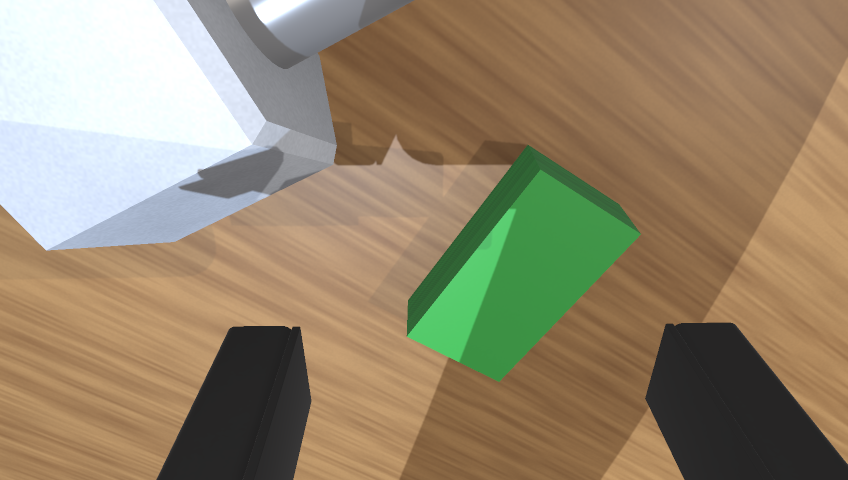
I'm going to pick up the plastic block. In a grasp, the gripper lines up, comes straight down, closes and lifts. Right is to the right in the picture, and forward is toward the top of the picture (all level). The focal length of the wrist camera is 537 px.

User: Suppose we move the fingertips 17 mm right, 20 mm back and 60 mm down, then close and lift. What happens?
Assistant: It's held firmly, and lifts cleanly.

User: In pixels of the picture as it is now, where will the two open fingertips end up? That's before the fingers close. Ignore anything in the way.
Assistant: [410, 271] and [620, 269]

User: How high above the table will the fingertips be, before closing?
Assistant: 9 mm
